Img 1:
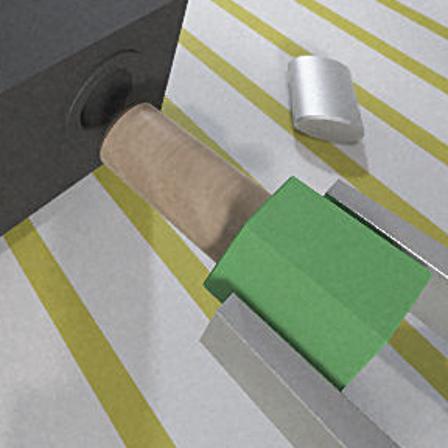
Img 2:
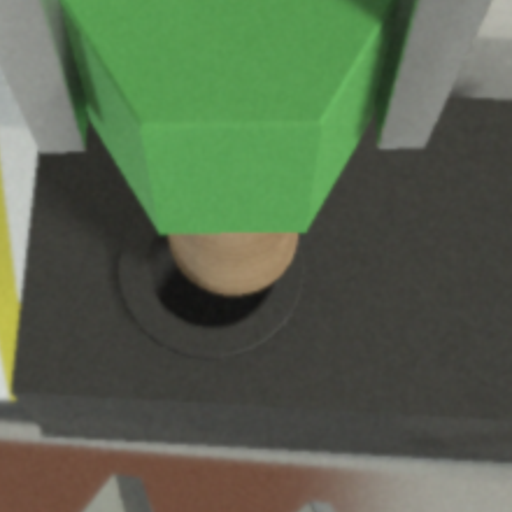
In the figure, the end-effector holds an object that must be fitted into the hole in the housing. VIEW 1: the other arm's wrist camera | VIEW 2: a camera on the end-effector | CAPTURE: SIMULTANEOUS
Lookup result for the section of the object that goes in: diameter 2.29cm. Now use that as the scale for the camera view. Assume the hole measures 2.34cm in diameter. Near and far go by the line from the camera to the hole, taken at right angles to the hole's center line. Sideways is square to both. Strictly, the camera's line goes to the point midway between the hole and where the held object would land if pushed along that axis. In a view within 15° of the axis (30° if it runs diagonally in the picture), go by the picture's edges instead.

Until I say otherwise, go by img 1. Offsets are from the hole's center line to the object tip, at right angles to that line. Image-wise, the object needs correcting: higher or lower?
Higher

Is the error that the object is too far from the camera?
No

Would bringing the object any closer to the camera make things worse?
Yes

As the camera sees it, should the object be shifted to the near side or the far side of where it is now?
the far side
